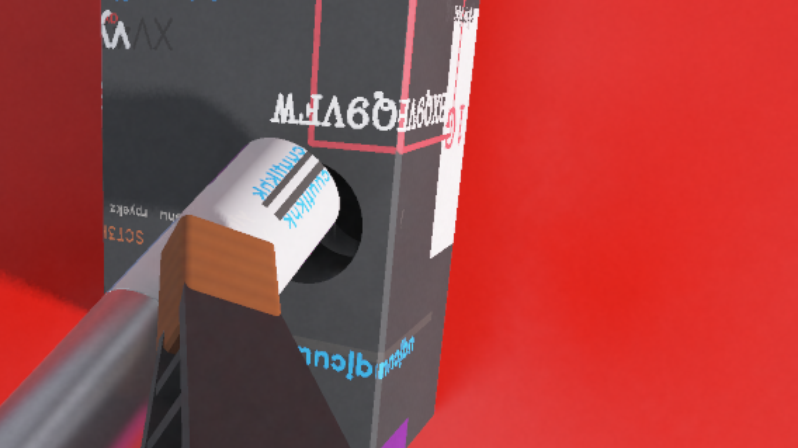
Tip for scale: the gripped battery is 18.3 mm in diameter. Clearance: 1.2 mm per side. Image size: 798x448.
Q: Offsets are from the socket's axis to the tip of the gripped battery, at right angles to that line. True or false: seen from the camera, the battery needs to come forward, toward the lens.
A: False

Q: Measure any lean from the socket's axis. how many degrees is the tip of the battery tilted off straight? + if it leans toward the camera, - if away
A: +17°

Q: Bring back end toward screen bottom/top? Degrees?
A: Toward screen top, 22°

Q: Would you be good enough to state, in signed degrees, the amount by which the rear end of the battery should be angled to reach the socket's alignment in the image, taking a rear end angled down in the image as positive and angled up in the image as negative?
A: -22°

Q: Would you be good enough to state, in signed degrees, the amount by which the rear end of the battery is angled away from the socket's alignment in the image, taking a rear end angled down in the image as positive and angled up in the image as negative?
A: +22°

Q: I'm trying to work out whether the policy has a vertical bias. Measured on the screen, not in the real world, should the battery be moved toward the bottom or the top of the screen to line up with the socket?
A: Bottom

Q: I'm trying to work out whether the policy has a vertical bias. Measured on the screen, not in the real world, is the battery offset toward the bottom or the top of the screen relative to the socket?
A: Top
